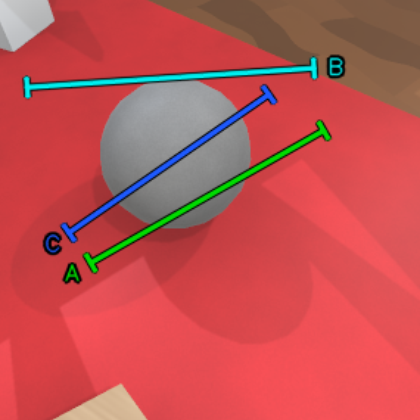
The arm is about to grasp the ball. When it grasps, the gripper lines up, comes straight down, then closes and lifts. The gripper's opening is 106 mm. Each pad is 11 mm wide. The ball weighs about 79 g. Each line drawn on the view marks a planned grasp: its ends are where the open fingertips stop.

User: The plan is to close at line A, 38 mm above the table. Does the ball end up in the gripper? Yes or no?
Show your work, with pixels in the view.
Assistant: Open fingertips: (90, 262) and (323, 130)
Way in: clear.
The fingers overlap it by 13 mm from their tips.
They meet a corner or a slope.
That's too steep for friction to hold.
Answer: No
